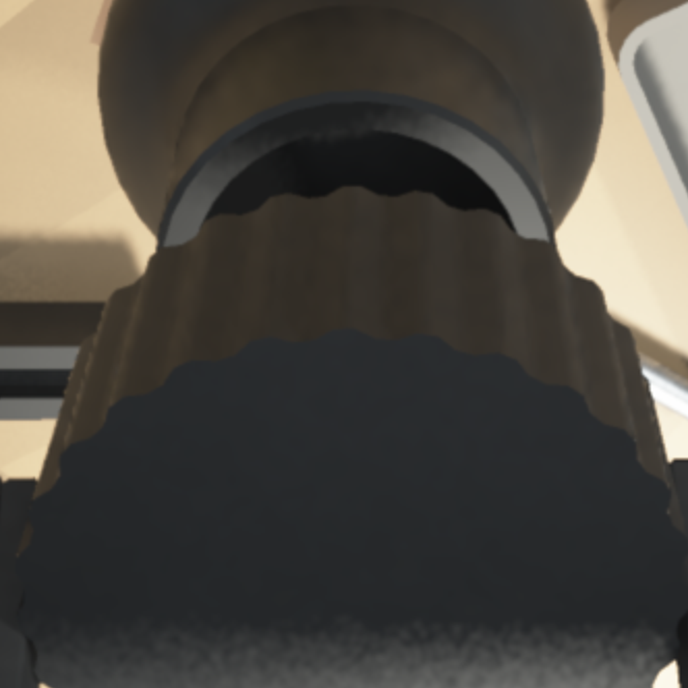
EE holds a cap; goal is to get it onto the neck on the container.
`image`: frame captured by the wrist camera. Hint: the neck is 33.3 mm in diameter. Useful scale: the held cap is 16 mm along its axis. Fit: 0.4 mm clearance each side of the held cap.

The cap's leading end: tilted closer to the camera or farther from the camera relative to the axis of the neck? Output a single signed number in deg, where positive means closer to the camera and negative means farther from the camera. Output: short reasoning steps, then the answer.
If it were straight, the cap would be seen about 36° from end-on
It's seen about 37° from end-on
Its tail end leans 37 - 36 = 1° farther from the camera, so its leading end points closer to the camera
Final answer: 1
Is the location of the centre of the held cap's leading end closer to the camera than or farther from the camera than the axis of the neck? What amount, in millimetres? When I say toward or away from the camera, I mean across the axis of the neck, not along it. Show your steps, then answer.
Leading end at (363, 446), neck at (359, 280)
Gap along the axis ≈ 25.3 mm
Pushed straight on, it lands at (359, 264)
Its miss has a component of 15.8 px closer to the camera
Scale that way ≈ 10.6 px/mm
Offset = 15.8 / 10.6 = 1.5 mm
Final answer: closer, 1.5 mm
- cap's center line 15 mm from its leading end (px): (359, 597)
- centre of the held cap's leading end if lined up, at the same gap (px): (363, 464)
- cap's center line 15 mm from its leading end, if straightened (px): (367, 593)
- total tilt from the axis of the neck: 2°
